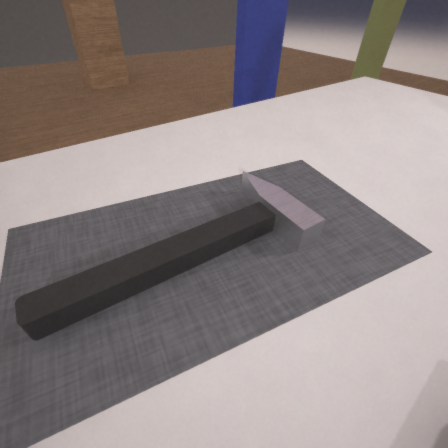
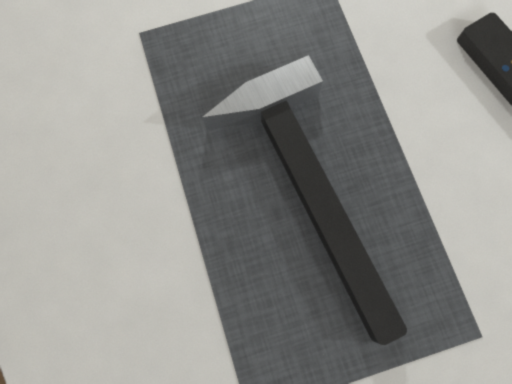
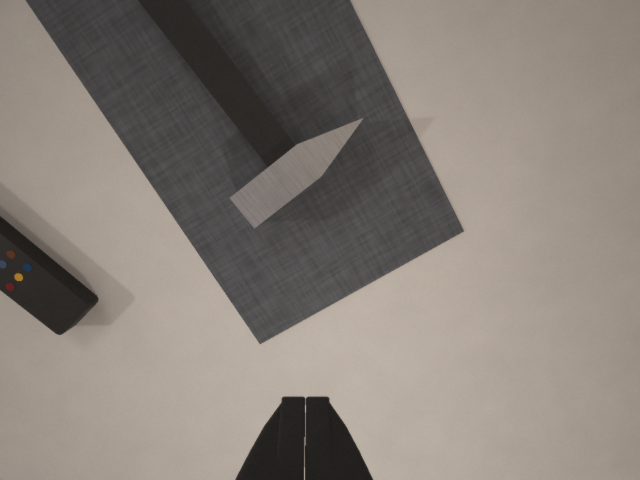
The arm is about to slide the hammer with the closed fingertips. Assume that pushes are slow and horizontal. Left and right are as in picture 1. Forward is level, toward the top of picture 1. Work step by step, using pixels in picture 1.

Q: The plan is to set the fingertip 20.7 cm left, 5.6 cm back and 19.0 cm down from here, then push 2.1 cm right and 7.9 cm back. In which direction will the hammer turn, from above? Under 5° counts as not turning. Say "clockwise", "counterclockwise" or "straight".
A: Center of mass: [268, 215]
Path: [148, 240] to [154, 314]
Looking along the push, its line passes 12.8 cm right of the center of mass.
Pushing on the right turns it counterclockwise.
Answer: counterclockwise
